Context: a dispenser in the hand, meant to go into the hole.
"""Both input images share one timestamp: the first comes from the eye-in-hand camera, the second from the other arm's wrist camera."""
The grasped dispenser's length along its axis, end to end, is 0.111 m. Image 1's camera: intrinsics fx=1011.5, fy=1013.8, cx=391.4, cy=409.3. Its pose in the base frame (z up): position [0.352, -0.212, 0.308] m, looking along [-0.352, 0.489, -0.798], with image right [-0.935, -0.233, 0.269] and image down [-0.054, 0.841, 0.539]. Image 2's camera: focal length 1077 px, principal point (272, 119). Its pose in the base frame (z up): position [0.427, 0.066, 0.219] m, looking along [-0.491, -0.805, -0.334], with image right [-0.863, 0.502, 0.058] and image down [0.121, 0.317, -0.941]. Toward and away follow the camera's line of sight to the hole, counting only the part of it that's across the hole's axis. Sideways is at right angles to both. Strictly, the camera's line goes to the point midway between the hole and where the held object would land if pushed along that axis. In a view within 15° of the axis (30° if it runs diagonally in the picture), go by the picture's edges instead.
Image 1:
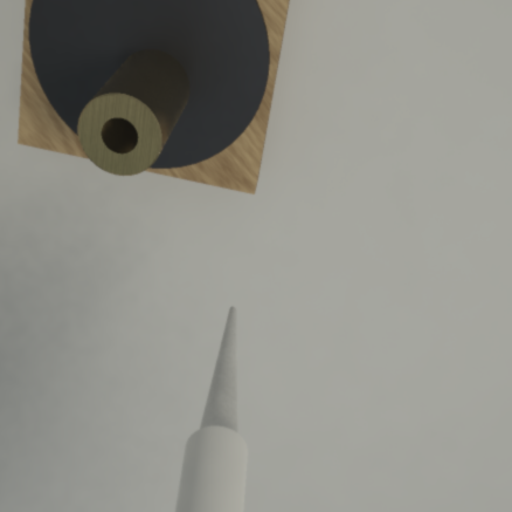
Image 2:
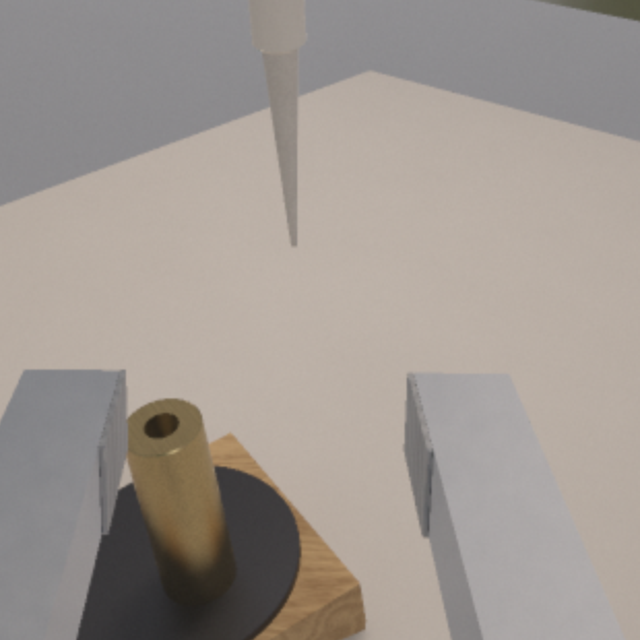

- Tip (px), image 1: (232, 309)
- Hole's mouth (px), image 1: (119, 135)
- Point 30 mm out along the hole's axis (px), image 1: (92, 174)
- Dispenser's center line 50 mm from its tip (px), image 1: (216, 451)
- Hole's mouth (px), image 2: (161, 425)
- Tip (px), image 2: (294, 245)
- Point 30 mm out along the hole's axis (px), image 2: (135, 326)
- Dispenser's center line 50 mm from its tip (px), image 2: (279, 39)
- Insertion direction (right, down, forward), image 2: [0.15, 0.88, 0.44]
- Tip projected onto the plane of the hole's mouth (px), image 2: (320, 401)
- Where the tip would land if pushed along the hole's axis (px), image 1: (249, 234)
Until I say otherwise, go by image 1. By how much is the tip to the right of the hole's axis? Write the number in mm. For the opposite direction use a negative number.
37.7
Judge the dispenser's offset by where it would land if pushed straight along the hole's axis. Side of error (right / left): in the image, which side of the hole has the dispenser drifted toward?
Right
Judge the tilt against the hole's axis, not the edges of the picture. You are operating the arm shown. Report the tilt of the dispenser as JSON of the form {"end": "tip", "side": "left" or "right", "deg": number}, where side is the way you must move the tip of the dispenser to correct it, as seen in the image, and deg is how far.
{"end": "tip", "side": "right", "deg": 4}
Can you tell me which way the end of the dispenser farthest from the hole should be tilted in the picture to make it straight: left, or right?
Left
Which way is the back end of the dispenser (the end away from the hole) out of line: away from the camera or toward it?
Away from the camera
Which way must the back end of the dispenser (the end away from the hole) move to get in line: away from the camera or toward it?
Toward it
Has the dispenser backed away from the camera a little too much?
Yes
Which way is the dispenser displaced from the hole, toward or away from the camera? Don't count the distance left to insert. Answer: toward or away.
away
